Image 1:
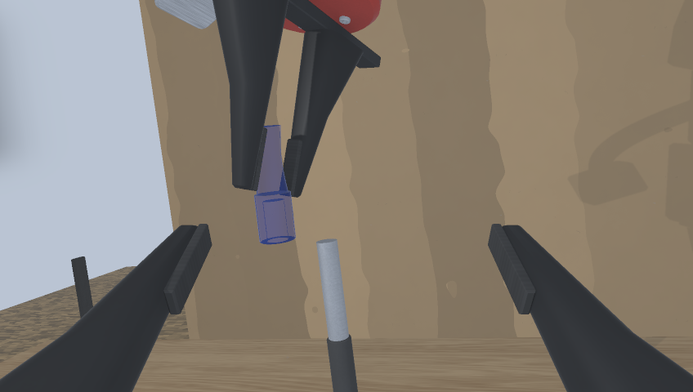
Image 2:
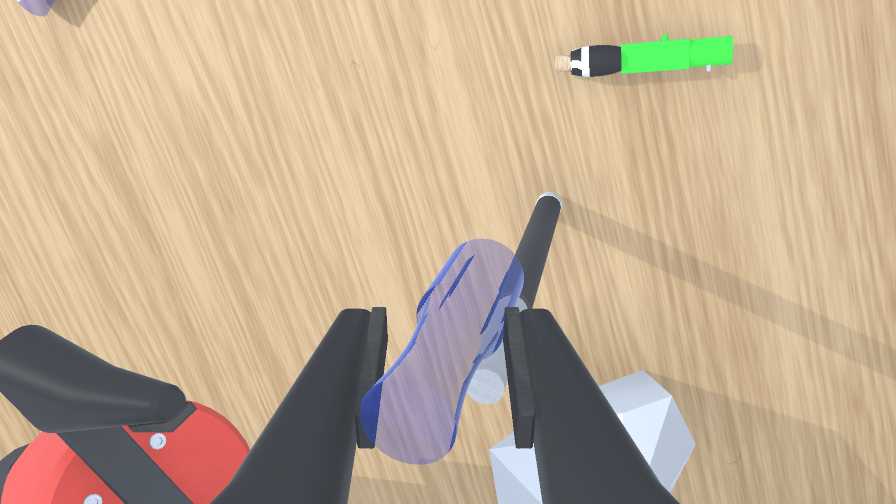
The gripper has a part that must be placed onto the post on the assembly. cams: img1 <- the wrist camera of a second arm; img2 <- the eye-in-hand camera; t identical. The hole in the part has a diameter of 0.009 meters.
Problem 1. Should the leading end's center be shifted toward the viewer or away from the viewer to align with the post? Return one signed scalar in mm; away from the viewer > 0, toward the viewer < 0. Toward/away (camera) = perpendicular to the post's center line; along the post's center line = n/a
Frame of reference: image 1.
-16

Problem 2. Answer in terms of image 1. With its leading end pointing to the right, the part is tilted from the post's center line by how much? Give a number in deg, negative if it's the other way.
-1

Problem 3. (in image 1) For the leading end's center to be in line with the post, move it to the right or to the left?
Right

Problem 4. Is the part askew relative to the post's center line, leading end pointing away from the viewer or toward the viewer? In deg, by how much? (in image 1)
3° away

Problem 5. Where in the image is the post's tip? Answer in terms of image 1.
(326, 240)

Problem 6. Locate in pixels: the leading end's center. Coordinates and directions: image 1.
(277, 240)

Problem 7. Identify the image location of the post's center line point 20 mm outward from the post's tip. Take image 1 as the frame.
(320, 190)

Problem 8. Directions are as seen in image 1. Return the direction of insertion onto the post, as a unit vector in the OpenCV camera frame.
[0.12, 0.99, 0.06]

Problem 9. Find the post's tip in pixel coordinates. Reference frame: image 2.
(484, 386)

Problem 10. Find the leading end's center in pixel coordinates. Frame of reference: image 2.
(485, 274)

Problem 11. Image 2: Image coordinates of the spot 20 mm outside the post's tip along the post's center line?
(464, 443)

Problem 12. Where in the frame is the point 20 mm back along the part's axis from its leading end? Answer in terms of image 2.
(460, 322)

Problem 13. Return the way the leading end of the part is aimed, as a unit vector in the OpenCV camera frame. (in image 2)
[0.26, -0.37, 0.89]

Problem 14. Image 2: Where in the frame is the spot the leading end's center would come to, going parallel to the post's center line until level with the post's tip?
(485, 273)

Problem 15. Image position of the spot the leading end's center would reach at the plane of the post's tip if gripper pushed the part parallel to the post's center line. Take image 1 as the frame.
(278, 241)
